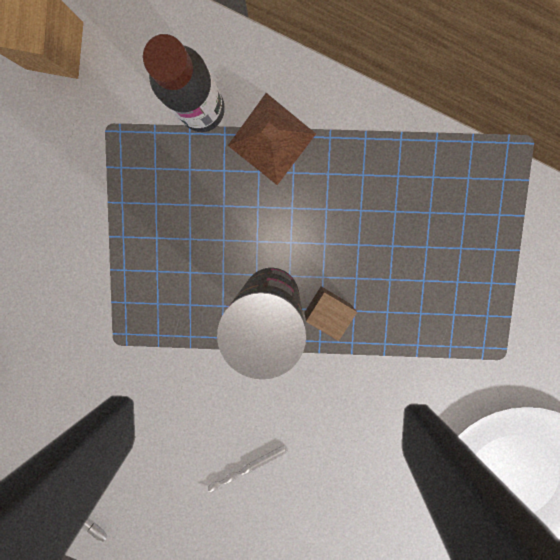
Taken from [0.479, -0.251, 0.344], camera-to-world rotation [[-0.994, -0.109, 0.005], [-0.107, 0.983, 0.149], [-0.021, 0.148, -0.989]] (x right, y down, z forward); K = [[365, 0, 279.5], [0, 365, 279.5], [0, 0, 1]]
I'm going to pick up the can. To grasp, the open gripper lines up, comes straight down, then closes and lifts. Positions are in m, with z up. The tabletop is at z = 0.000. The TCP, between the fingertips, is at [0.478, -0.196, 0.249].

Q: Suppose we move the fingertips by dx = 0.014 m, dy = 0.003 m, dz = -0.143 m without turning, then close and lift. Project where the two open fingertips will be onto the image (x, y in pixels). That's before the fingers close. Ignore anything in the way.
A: [202, 309] and [314, 311]

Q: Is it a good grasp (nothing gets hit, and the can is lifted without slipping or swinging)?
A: Yes
